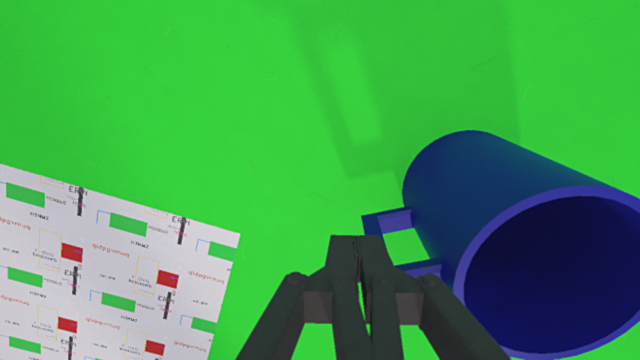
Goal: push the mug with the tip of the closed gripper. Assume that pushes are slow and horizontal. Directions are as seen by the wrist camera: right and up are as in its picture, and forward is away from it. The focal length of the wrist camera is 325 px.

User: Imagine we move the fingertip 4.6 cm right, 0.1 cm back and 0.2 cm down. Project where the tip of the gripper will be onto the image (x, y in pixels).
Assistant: [467, 254]

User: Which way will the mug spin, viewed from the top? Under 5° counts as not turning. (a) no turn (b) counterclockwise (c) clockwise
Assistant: a
